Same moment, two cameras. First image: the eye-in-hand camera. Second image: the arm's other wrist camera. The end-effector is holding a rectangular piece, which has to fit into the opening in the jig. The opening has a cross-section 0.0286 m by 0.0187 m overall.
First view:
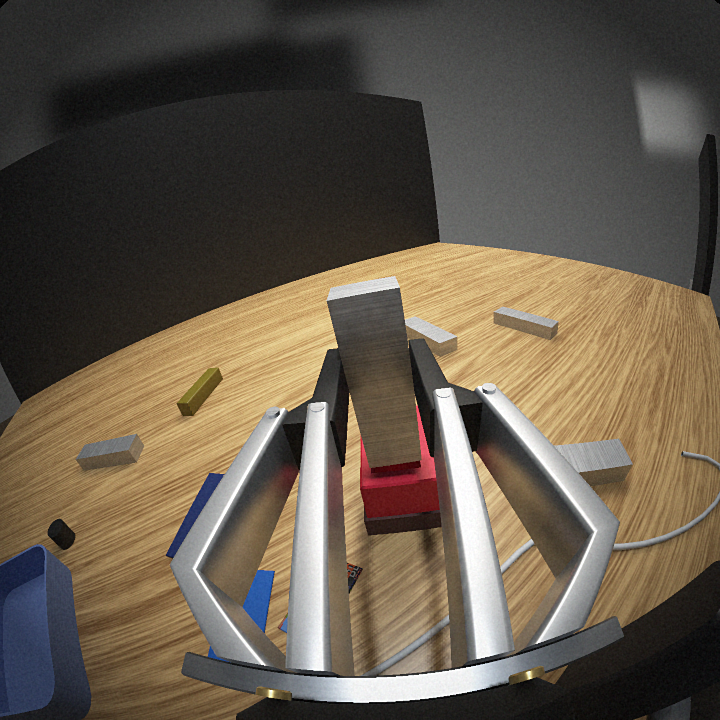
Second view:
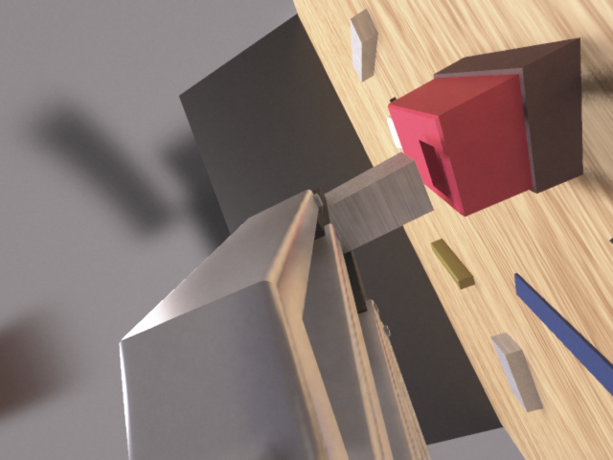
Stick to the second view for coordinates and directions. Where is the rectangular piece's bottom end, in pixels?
(417, 180)

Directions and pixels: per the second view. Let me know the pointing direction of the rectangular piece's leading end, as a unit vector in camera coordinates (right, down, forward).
[0.86, -0.45, -0.23]

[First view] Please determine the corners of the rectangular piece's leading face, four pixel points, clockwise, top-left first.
(368, 444), (417, 437), (421, 460), (369, 468)

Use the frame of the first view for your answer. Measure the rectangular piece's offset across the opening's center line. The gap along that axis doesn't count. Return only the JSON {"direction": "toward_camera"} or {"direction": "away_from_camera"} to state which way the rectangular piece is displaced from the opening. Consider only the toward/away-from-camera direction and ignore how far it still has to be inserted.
{"direction": "toward_camera"}

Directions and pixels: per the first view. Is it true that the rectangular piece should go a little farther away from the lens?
Yes

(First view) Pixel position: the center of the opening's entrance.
(394, 458)

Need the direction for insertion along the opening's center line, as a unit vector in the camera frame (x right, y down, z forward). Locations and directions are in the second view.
[0.88, -0.42, -0.23]

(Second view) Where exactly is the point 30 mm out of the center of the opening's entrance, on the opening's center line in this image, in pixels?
(377, 195)

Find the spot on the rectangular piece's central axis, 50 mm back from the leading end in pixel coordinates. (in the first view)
(380, 377)

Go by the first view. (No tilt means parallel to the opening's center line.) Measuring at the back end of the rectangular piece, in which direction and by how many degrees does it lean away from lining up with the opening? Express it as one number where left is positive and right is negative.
+2°

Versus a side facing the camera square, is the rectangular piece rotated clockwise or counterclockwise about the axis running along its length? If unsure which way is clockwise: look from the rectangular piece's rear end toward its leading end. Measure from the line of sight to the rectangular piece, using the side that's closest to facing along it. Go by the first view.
clockwise

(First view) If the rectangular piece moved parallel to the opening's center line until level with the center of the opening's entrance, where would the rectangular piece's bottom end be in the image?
(395, 464)

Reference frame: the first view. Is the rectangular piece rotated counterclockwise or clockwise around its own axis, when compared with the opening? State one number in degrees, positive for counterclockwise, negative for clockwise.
0

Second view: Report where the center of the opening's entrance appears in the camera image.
(433, 168)

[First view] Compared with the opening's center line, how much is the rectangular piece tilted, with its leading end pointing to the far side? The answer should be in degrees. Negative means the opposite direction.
1

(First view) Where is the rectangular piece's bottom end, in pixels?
(394, 452)

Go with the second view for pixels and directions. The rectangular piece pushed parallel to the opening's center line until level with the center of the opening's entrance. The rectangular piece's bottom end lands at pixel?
(437, 170)

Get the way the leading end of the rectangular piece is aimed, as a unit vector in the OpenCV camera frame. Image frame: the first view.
[0.19, 0.85, 0.49]

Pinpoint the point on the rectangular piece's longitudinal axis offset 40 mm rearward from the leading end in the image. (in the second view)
(345, 217)
